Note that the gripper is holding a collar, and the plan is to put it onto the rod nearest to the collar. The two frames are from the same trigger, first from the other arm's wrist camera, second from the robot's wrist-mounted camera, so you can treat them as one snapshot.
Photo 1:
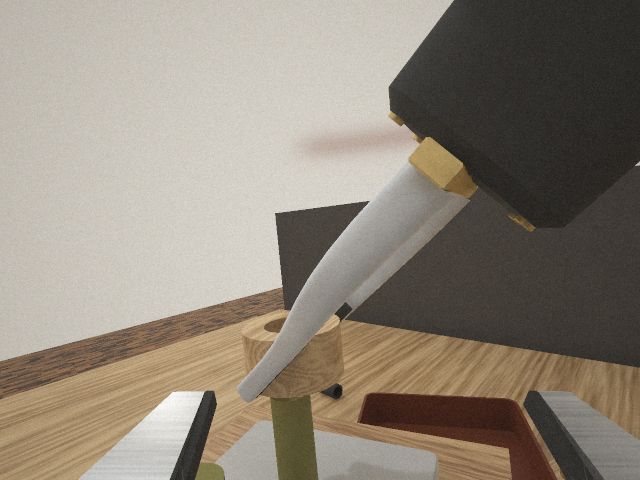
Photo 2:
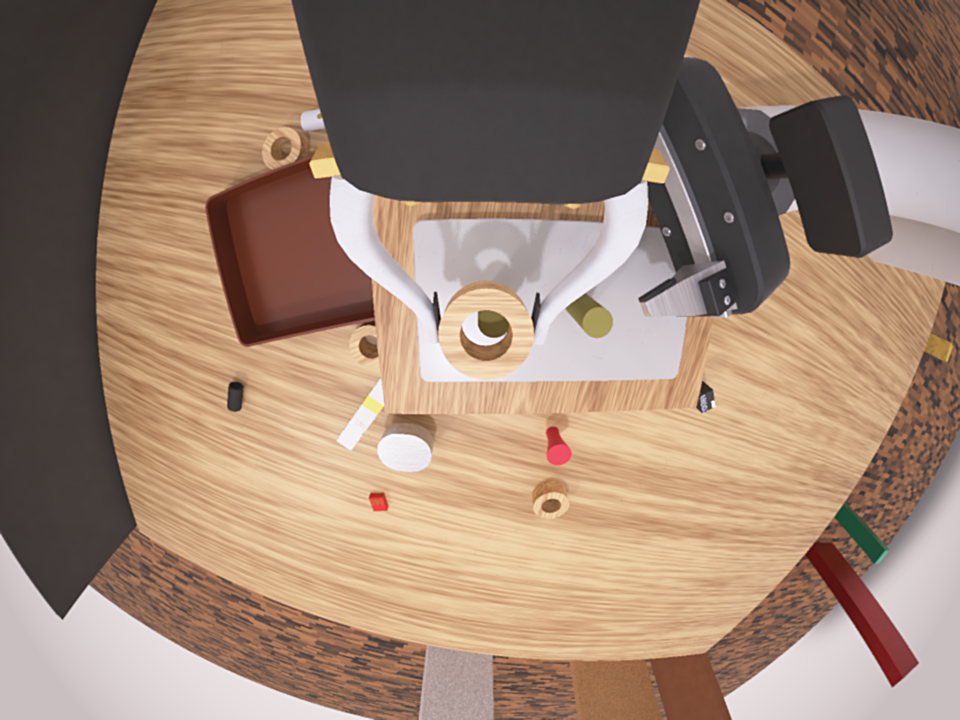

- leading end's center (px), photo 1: (296, 373)
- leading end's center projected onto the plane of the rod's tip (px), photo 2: (485, 319)
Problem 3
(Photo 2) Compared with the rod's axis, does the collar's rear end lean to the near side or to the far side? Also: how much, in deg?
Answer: 0°
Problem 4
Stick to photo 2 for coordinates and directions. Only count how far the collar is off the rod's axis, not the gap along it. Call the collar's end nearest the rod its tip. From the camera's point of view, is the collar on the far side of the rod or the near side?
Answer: The near side
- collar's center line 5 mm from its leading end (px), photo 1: (294, 361)
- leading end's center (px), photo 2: (485, 322)
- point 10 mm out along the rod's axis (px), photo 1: (287, 366)
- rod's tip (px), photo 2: (494, 322)
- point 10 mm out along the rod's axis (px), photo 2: (494, 328)
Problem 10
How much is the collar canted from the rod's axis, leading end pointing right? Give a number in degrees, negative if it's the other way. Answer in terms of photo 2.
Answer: 0
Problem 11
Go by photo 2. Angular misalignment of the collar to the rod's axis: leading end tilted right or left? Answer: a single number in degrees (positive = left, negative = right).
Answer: 0
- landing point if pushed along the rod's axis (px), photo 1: (297, 386)
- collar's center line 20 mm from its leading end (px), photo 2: (486, 335)
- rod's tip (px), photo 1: (289, 391)
